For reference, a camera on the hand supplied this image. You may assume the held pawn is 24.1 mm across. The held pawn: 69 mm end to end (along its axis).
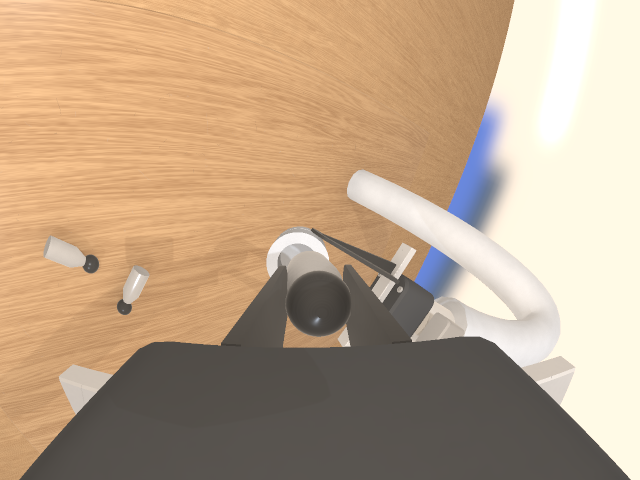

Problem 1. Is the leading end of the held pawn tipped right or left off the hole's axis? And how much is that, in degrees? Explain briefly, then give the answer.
Leading end at [309, 273]
50 mm back along its center line: [316, 297]
If it were straight, that would be at [309, 309]
The difference has a component of 6.9 px right
At about 2.83 px/mm, that's 6.9 / 2.83 = 2.4 mm
Its tail end leans asin(2.4 / 50) = 3° that way, so its leading end points left
Answer: Left, 3°
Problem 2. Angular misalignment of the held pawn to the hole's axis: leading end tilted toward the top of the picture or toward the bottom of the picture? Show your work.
Leading end at [309, 273]
50 mm back along its center line: [316, 297]
If it were straight, that would be at [309, 309]
The difference has a component of 12.4 px toward the top of the picture
At about 2.62 px/mm, that's 12.4 / 2.62 = 4.7 mm
Its tail end leans asin(4.7 / 50) = 5° that way, so its leading end points toward the bottom of the picture
Answer: Down
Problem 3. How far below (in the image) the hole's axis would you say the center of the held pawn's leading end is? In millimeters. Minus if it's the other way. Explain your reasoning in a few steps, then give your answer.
Leading end at [309, 273], hole at [297, 263]
Gap along the axis ≈ 29.3 mm
Pushed straight in, it lands at [309, 261]
Its miss has a component of 2.2 px toward the top of the picture
Scale that way ≈ 1.58 px/mm
Offset = 2.2 / 1.58 = 1.4 mm
Answer: -1.4
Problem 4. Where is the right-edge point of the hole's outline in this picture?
[318, 263]
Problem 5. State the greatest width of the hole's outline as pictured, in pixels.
41 px
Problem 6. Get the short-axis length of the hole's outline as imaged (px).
40 px
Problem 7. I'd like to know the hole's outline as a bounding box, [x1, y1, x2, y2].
[277, 243, 318, 283]
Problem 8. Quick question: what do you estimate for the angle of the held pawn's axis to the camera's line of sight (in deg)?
10°
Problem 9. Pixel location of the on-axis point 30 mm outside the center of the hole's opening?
[295, 276]
